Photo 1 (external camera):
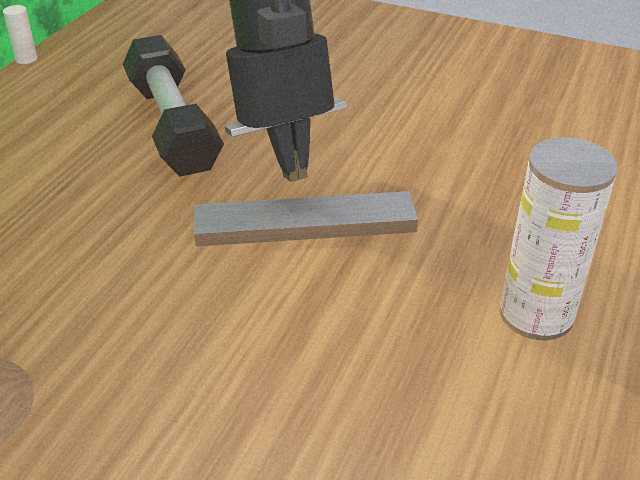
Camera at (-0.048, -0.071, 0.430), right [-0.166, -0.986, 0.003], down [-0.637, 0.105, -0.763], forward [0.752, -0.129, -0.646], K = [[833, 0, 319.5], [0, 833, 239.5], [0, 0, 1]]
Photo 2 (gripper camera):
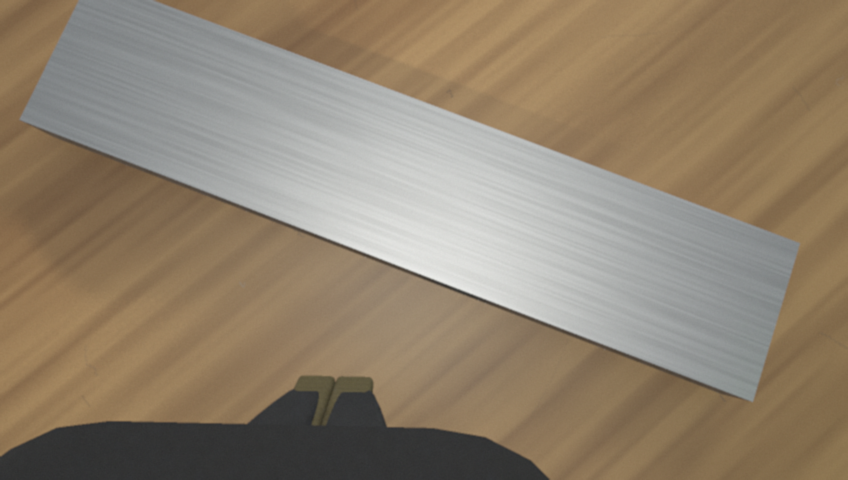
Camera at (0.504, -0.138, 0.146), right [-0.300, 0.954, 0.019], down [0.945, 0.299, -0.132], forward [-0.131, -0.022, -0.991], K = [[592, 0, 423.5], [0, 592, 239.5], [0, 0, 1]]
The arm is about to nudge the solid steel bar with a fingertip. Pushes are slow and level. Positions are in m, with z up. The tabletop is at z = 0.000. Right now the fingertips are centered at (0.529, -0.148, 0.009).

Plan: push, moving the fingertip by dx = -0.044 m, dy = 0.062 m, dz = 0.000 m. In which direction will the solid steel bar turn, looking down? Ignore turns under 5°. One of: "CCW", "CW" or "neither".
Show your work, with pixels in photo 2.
The push goes from (335, 411) to (650, 307).
In photo 2, it goes mostly right.
The center of mass is at (409, 187).
The push's line passes below the center of mass.
Pushing right, below the center of mass, turns it counterclockwise.
Answer: CCW

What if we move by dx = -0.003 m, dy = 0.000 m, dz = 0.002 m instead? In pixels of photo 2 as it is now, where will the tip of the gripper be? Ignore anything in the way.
(338, 401)

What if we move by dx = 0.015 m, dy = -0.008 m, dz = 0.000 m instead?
(279, 466)
